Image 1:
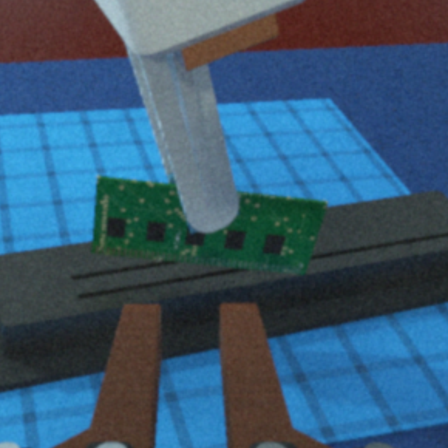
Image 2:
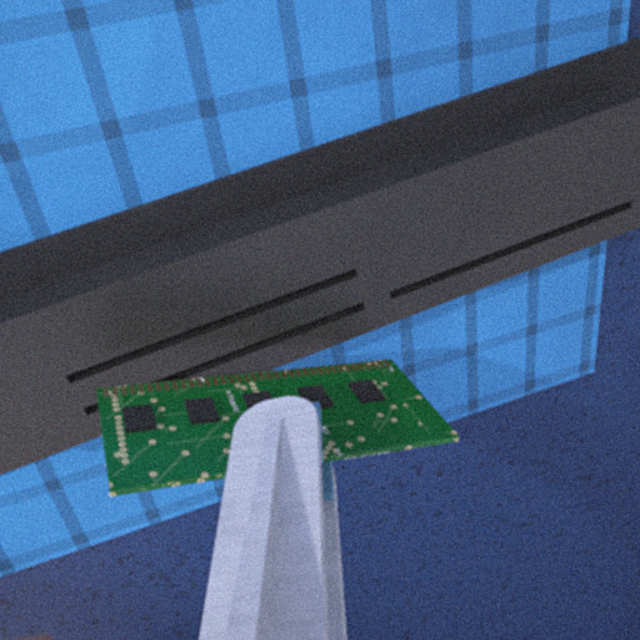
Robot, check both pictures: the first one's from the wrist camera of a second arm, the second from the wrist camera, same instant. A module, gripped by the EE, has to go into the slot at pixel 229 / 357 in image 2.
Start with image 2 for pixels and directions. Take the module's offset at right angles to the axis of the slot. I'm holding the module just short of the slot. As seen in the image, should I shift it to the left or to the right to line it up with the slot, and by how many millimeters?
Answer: To the left, 4.4 mm

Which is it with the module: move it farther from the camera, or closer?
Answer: Move it closer to the camera, 2.9 mm.

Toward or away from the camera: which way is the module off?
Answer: Away from the camera

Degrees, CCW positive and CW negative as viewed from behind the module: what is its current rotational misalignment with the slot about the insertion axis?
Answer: -19.7°

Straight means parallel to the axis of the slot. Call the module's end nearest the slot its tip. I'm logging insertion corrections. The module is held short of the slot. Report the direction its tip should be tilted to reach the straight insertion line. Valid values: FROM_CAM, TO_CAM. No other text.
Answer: FROM_CAM

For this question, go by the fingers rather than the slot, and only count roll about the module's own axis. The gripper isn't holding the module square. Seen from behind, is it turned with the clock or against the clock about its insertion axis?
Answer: It's turned with the clock.
